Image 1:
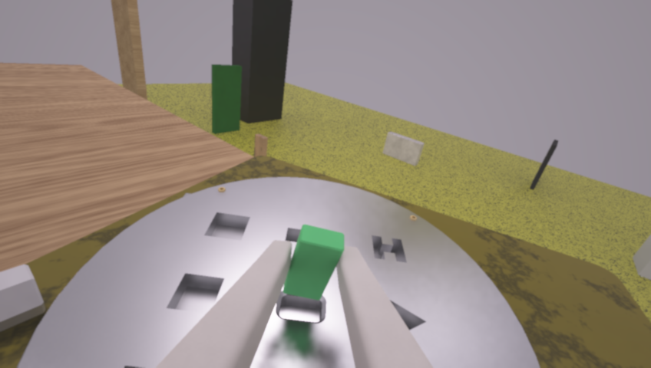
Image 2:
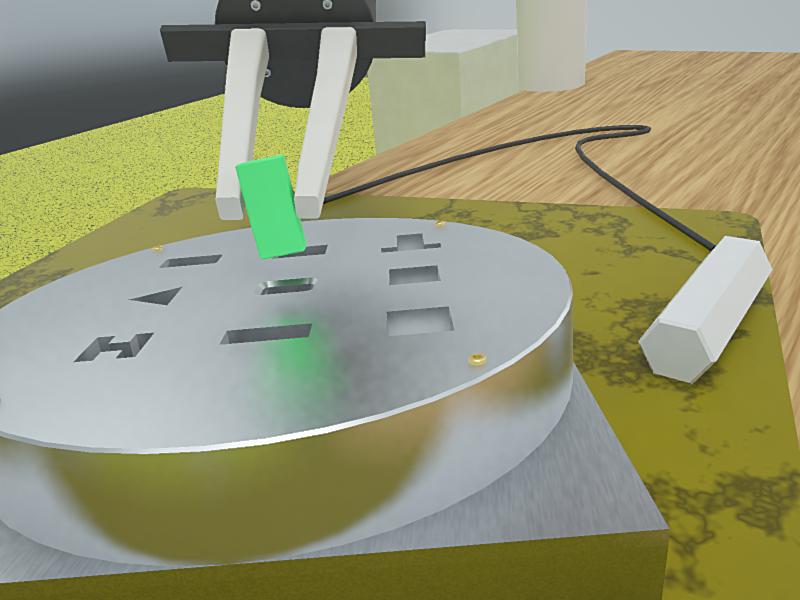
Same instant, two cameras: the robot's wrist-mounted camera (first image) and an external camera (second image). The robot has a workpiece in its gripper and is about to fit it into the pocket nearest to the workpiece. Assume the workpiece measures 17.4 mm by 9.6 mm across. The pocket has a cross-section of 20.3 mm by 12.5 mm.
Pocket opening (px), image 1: x=301, y=305
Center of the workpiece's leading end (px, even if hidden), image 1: x=302, y=288
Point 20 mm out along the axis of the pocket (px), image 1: x=306, y=278
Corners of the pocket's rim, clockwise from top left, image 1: x=282, y=291, x=322, y=297, x=321, y=320, x=278, y=314
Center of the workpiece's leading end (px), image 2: x=284, y=253
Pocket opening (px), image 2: x=286, y=285
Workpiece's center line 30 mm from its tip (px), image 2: x=263, y=175
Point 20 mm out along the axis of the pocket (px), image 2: x=278, y=236
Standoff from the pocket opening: 1.33 cm
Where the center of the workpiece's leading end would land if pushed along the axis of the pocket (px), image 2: x=288, y=285
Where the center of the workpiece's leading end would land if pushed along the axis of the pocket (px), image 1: x=299, y=305
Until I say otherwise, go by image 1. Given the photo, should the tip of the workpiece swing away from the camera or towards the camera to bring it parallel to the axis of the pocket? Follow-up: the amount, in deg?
Towards, 3°
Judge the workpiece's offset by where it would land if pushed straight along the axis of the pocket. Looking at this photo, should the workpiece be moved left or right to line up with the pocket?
It should be moved right.
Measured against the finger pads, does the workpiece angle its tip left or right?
Left
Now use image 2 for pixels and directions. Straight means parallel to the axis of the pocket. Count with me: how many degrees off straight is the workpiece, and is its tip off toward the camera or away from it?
5 degrees, toward the camera.
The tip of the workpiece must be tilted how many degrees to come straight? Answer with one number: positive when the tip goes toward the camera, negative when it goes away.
-5°
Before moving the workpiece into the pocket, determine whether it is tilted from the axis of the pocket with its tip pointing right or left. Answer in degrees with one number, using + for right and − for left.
6
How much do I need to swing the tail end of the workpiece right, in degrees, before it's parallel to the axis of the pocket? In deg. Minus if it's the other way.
6
